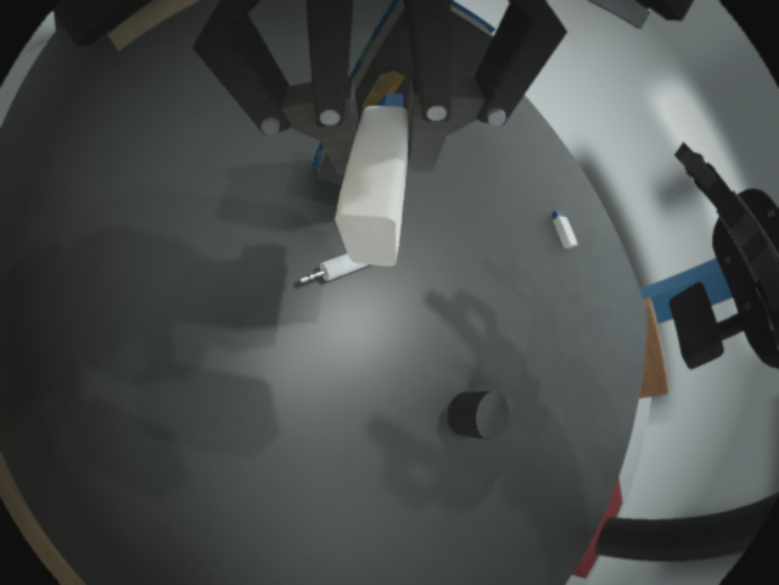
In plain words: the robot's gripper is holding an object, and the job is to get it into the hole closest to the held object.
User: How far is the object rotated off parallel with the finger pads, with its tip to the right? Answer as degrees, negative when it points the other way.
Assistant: 8
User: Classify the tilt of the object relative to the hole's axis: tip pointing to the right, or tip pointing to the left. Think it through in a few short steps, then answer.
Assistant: Tip at [390, 120]
30 mm back along its center line: [379, 184]
If it were straight, that would be at [390, 182]
The difference has a component of 11.2 px to the left
At about 3.64 px/mm, that's 11.2 / 3.64 = 3.1 mm
Its tail end leans asin(3.1 / 30) = 6° that way, so its tip points to the right
So: right
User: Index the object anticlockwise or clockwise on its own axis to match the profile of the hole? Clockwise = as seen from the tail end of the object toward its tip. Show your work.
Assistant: Across its tip, its midline runs from [378, 120] to [402, 121]
Matched to the hole, that would run from [379, 115] to [400, 125]
So it's rolled about 28° anticlockwise
So: clockwise
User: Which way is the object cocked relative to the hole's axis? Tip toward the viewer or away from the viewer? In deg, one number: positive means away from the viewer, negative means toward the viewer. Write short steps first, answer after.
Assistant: If it were straight, the object would be seen about 35° from end-on
It's seen about 38° from end-on
Its tail end leans 38 - 35 = 3° away from the viewer, so its tip points toward the viewer
So: -3
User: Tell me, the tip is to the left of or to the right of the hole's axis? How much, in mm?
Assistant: 3.6 mm right
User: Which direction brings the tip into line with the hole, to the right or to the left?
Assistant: left
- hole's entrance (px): [381, 94]
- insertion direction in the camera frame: [0.00, -0.94, 0.33]
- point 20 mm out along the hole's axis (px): [379, 121]
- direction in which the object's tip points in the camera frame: [0.11, -0.95, 0.29]
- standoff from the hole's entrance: 18.7 mm
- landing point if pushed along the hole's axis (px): [390, 95]
